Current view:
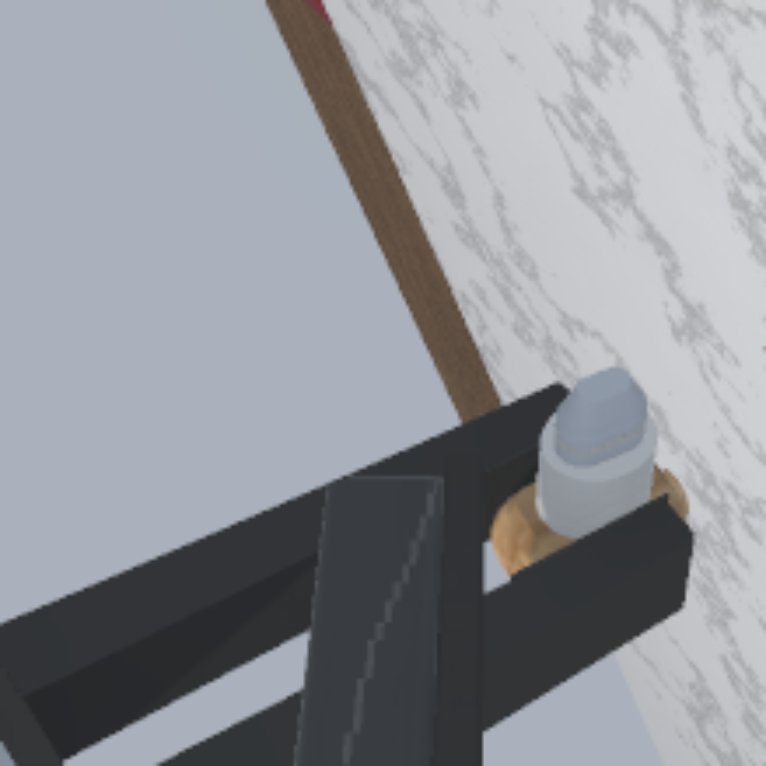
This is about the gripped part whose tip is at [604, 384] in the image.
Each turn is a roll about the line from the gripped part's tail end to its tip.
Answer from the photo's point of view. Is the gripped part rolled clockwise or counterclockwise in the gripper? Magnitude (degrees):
clockwise, 5.1°
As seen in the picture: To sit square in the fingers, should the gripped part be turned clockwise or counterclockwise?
counterclockwise
